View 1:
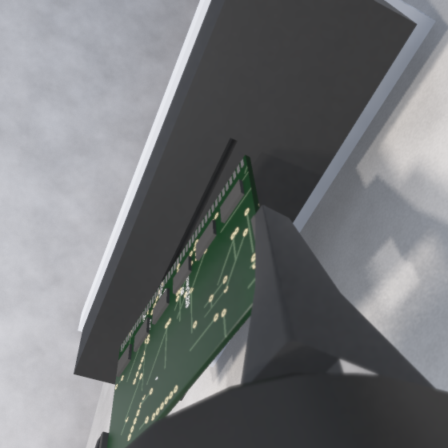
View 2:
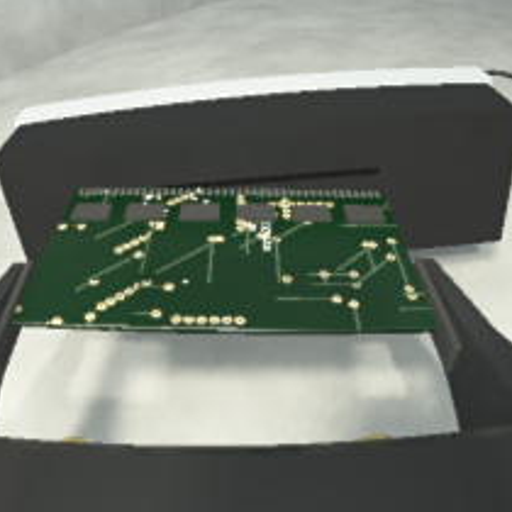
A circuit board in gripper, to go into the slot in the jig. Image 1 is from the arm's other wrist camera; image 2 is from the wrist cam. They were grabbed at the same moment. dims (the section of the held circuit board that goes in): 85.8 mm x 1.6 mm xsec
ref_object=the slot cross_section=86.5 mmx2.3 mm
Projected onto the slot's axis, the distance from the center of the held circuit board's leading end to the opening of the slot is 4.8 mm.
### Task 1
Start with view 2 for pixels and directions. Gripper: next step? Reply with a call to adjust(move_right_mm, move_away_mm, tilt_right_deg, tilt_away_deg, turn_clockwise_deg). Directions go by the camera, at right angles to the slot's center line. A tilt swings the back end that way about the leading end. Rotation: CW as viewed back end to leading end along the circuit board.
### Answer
adjust(0.0, 0.3, 2, 0, -6)
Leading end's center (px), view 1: (175, 265)
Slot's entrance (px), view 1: (176, 256)
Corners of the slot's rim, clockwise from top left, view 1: (228, 142), (235, 145), (138, 342), (132, 341)
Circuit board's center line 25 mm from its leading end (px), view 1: (174, 319)
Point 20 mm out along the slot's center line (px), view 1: (176, 295)
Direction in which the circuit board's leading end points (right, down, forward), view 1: [-0.03, -0.67, 0.74]
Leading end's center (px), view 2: (228, 190)
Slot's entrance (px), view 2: (228, 183)
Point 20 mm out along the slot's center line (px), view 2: (228, 220)
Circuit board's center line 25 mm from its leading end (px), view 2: (226, 242)
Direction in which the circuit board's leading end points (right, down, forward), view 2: [0.04, -0.57, 0.82]
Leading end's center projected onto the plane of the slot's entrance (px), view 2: (228, 182)
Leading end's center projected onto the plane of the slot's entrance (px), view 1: (175, 256)
